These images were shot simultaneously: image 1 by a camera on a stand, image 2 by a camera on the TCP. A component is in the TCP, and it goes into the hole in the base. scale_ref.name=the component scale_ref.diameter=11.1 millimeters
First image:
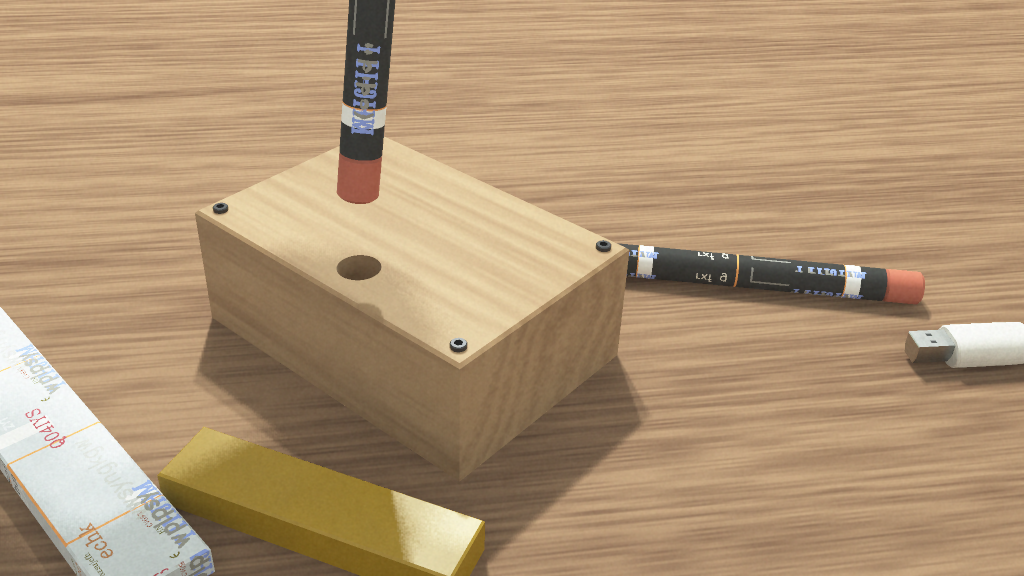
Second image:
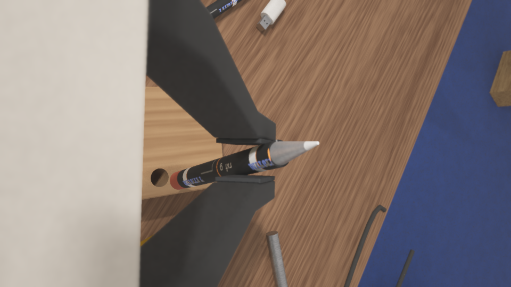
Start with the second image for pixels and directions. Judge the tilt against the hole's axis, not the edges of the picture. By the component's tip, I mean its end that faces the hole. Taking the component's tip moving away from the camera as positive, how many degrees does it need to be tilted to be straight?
-3°

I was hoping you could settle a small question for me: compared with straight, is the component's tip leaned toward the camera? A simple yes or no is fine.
No

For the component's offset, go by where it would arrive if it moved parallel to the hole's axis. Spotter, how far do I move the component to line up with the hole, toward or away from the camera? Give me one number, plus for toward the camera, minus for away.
+2.4 mm

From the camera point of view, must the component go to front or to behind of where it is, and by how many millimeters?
To front, 2.4 mm
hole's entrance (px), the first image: [359, 267]
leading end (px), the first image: [357, 197]
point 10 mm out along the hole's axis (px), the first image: [357, 237]
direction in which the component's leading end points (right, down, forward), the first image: [-0.14, 0.88, 0.46]
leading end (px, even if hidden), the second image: [177, 180]
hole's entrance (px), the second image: [159, 177]
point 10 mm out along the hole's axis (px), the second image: [165, 178]
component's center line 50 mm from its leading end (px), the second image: [215, 170]
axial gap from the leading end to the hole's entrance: 24.1 mm
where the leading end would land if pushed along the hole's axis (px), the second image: [163, 178]
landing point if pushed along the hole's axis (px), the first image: [362, 271]
